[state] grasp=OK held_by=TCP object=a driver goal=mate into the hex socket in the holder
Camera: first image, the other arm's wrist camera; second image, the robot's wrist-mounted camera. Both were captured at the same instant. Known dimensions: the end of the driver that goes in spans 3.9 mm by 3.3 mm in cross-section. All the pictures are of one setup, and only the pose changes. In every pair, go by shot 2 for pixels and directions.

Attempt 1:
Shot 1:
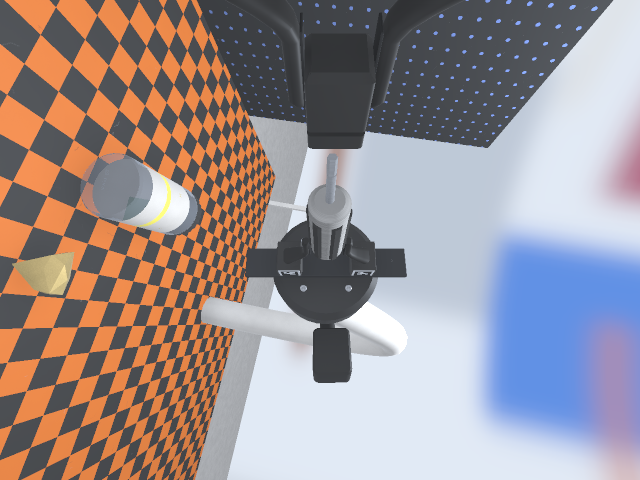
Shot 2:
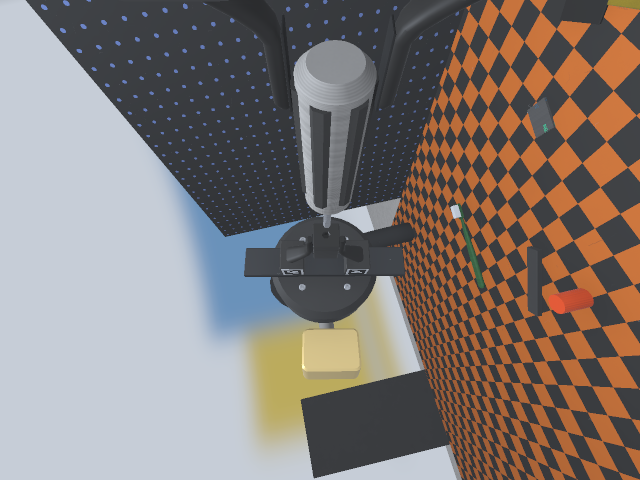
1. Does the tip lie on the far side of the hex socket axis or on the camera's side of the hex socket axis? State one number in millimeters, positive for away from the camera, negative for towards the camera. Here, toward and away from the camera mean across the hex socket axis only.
0
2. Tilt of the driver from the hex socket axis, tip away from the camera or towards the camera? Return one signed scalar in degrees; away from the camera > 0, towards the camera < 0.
0
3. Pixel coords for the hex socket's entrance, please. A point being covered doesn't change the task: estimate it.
(326, 235)
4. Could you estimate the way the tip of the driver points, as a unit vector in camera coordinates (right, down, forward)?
[0.00, 0.34, 0.94]

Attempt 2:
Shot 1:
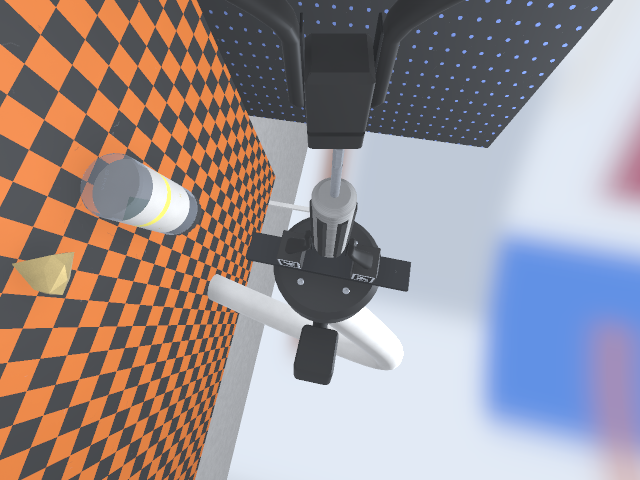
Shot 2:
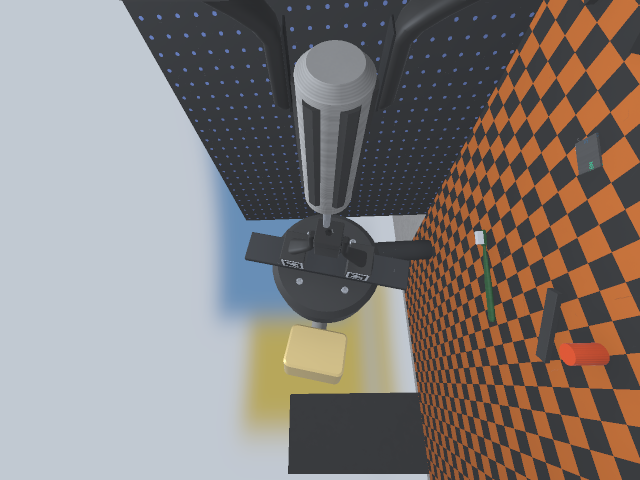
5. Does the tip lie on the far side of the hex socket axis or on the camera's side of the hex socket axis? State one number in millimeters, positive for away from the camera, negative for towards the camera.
1
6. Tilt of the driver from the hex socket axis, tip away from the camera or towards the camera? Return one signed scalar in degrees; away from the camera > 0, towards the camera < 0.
0
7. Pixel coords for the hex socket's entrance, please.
(329, 232)
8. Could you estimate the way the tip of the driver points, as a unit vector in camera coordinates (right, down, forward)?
[0.00, 0.34, 0.94]

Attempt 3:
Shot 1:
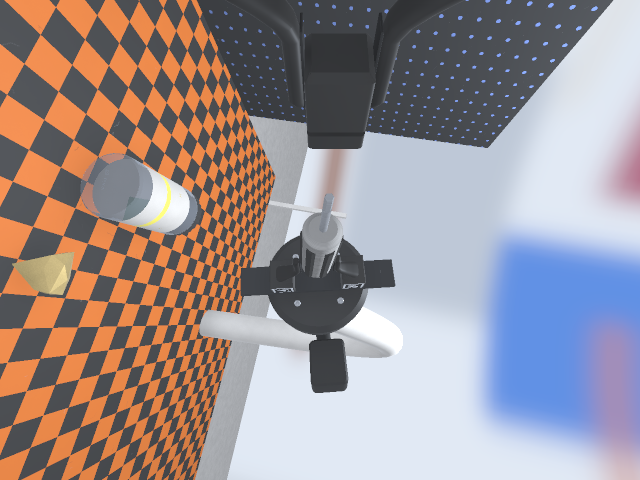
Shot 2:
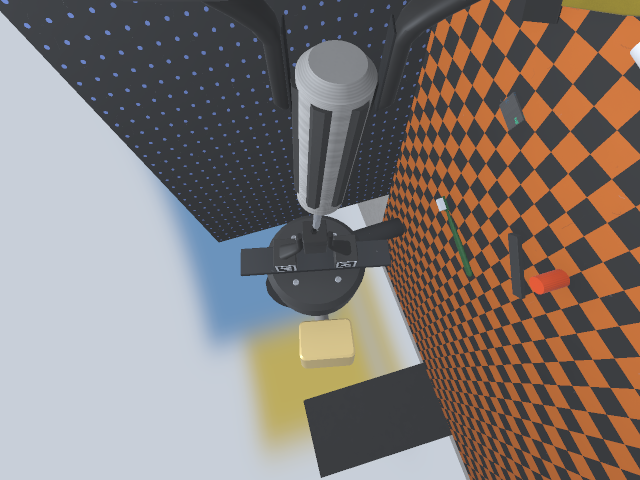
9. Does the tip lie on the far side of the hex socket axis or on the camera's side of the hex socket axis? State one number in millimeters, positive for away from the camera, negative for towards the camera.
-8
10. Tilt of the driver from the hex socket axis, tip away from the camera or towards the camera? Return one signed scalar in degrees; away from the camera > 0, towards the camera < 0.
0
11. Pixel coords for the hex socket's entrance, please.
(314, 231)
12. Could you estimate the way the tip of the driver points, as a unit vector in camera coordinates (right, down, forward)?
[-0.06, 0.35, 0.93]

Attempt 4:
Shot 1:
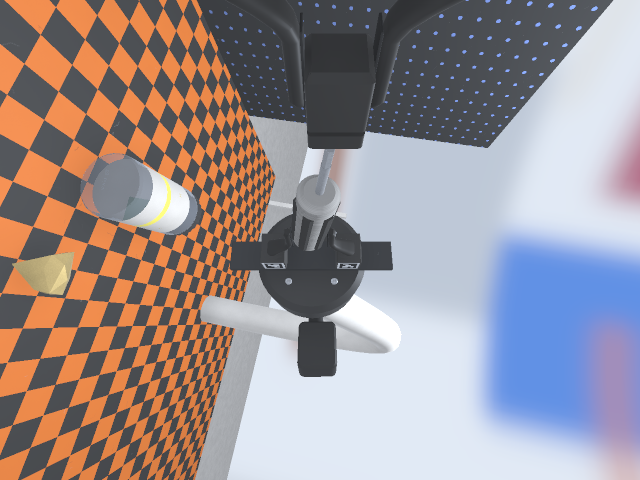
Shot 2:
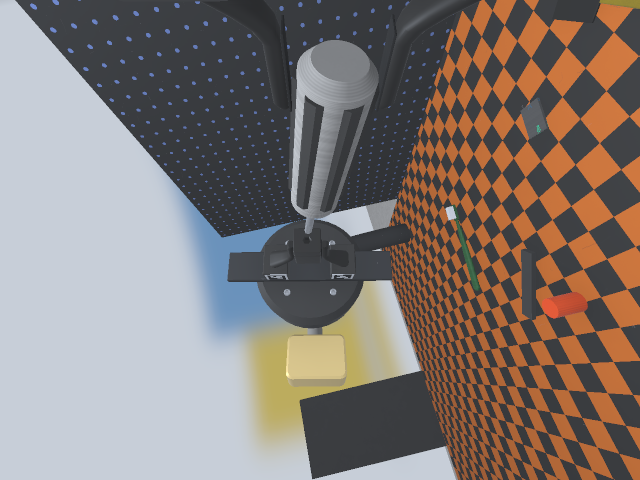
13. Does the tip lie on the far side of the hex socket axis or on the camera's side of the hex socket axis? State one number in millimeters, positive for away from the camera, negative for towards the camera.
1
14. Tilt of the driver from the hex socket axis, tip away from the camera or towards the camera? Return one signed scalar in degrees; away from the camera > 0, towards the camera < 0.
-2
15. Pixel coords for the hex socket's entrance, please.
(307, 240)
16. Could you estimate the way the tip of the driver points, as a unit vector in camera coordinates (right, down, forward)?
[-0.11, 0.38, 0.92]
